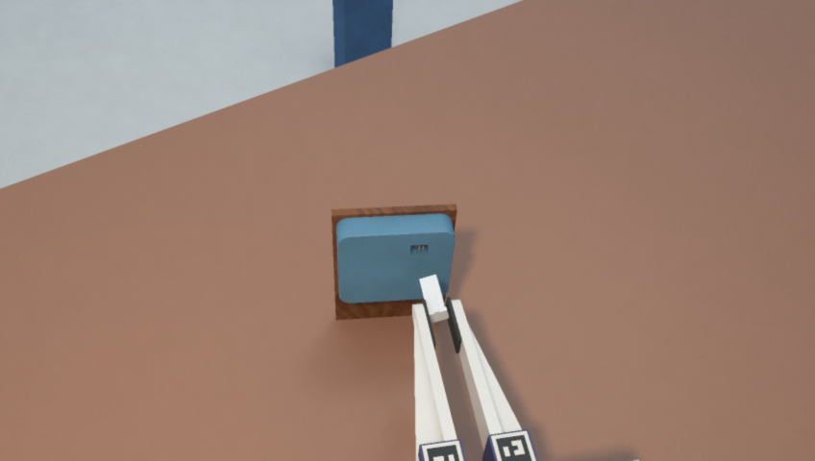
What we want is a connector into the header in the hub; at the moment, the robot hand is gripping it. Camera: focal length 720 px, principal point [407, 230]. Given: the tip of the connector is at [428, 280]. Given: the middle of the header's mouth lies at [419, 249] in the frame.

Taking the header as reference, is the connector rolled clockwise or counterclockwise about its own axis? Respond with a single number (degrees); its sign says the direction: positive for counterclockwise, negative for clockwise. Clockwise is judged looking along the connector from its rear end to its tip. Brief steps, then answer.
Across its tip, its midline runs from [420, 282] to [437, 277]
Matched to the header, that would run from [420, 281] to [437, 279]
So it's rolled about 17° counterclockwise
Answer: 17
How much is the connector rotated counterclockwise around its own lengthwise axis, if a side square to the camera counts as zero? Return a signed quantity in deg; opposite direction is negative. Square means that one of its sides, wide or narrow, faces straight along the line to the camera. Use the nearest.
4
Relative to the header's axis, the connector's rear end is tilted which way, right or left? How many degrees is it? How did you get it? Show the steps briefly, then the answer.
Tip at [428, 280]
20 mm back along its center line: [437, 312]
If it were straight, that would be at [434, 312]
The difference has a component of 2.6 px right
At about 2.08 px/mm, that's 2.6 / 2.08 = 1.2 mm
Its rear end leans asin(1.2 / 20) = 3° that way, so its tip points left
Answer: 3 degrees right
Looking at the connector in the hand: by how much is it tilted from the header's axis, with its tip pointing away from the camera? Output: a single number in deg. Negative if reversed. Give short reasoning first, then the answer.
Tip at [428, 280]
20 mm back along its center line: [437, 312]
If it were straight, that would be at [434, 312]
The difference has a component of 0.4 px away from the camera
At about 1.24 px/mm, that's 0.4 / 1.24 = 0.3 mm
Its rear end leans asin(0.3 / 20) = 1° that way, so its tip points toward the camera
Answer: -1
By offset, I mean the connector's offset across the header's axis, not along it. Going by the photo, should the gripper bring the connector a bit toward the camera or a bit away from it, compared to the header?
A bit toward the camera, 2.9 mm.
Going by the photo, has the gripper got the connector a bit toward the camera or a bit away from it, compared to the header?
A bit away from the camera, 2.9 mm.
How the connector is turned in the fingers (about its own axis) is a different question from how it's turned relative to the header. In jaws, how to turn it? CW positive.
+17°
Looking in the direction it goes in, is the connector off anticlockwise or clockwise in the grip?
anticlockwise
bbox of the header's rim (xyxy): [410, 244, 428, 254]
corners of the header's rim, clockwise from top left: [410, 245], [428, 244], [427, 254], [410, 254]
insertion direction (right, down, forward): [-0.11, -0.72, 0.68]
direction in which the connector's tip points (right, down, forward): [-0.17, -0.72, 0.67]
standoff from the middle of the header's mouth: 18.4 mm
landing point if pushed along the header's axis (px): [424, 252]
